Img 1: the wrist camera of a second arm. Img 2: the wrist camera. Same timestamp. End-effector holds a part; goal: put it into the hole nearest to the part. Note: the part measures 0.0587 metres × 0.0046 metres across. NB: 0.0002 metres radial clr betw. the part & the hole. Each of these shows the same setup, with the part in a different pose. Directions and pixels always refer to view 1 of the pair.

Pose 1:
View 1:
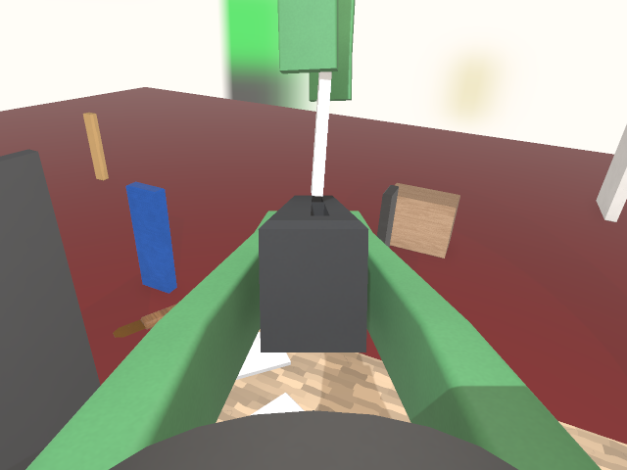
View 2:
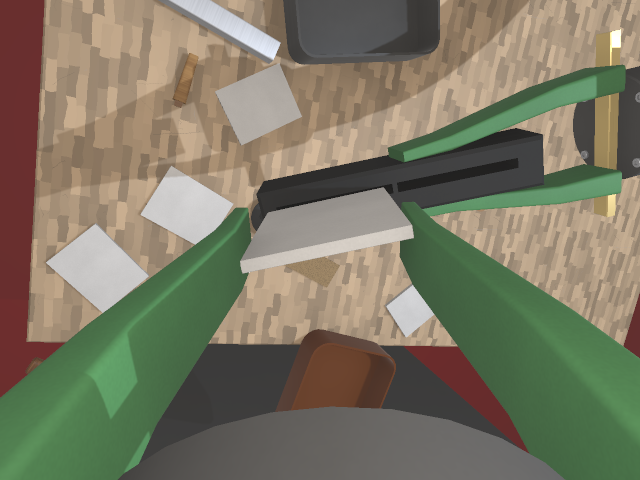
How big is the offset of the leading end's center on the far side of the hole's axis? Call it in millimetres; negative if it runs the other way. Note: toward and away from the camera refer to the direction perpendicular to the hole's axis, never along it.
4

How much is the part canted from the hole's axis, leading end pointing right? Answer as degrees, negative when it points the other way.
-4

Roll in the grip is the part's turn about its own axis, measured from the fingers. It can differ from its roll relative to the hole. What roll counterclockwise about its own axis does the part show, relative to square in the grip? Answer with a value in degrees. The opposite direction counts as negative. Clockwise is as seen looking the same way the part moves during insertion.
11

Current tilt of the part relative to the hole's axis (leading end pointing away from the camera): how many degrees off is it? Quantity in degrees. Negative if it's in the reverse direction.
0

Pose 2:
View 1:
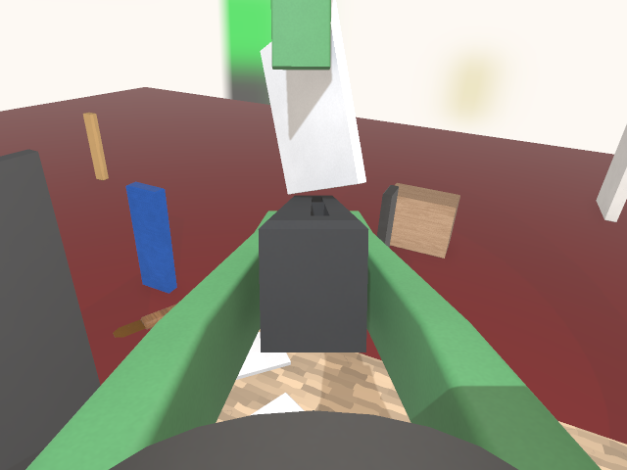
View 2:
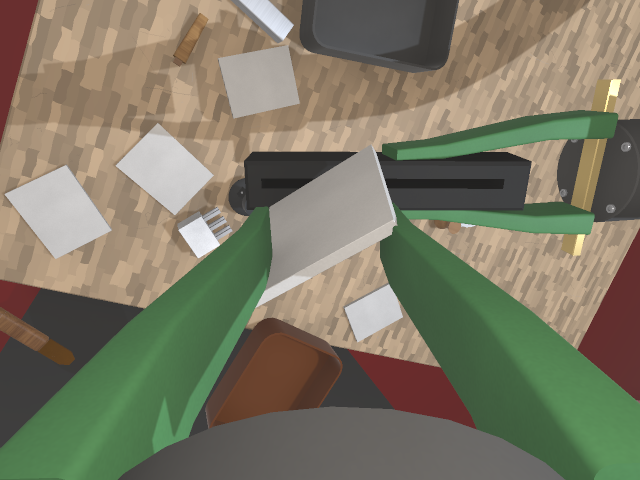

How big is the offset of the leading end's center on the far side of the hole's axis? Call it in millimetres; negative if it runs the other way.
0

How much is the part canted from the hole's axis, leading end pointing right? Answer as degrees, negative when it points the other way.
11

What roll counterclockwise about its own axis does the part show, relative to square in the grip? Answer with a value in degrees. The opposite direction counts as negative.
32

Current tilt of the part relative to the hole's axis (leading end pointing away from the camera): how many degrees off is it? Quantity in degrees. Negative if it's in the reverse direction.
0
